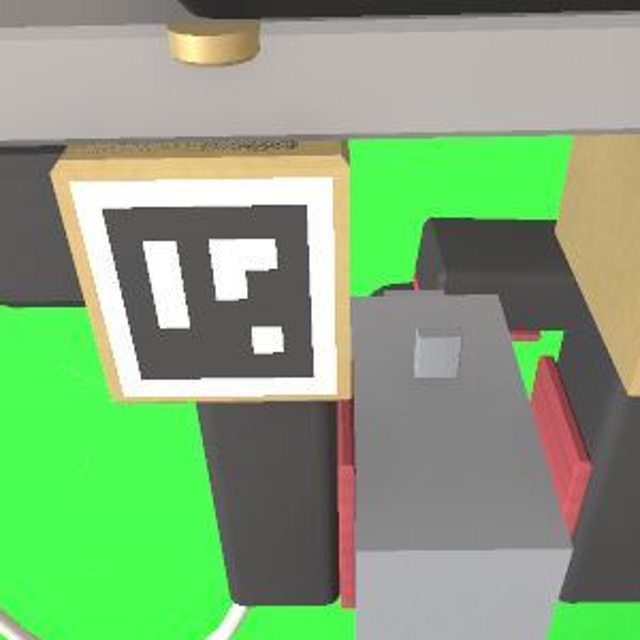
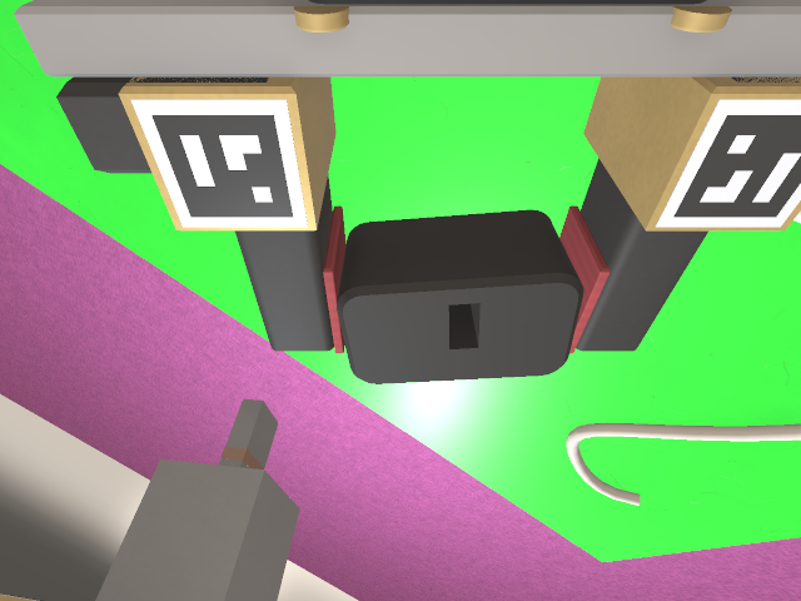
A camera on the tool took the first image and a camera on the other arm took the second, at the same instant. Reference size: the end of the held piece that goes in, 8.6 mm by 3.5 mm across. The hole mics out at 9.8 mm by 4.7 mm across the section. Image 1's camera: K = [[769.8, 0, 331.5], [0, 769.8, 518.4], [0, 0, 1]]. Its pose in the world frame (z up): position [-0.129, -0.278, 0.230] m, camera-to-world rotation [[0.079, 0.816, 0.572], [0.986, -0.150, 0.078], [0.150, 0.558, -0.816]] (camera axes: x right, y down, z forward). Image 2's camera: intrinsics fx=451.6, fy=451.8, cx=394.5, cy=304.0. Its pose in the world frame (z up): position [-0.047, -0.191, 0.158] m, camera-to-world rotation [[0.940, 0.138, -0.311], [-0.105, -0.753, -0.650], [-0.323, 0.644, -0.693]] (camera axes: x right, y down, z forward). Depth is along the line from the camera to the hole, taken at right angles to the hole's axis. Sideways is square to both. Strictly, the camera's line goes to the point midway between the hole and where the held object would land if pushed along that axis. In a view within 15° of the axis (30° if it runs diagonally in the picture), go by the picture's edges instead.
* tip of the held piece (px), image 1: [412, 300]
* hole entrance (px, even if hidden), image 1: [456, 431]
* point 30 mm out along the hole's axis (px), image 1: [504, 564]
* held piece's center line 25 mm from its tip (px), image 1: [427, 405]
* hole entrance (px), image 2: [464, 327]
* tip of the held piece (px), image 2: [261, 410]
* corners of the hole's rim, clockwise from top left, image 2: [448, 305], [480, 303], [478, 347], [449, 349]
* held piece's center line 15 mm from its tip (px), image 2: [230, 501]
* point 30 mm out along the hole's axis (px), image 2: [494, 519]
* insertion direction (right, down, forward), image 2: [0.01, -0.66, 0.75]
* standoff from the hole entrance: 5.2 mm
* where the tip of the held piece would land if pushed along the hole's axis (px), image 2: [268, 386]
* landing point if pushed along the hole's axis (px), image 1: [404, 278]

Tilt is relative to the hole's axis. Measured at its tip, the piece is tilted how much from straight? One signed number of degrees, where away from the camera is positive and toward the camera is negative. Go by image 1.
+10.7°

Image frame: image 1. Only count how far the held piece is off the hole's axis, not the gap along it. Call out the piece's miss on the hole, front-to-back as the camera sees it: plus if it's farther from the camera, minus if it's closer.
-37.2 mm

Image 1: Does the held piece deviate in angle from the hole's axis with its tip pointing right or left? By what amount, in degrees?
right, 6.1°

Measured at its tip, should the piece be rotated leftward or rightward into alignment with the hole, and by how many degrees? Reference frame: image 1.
Leftward, 6.1°
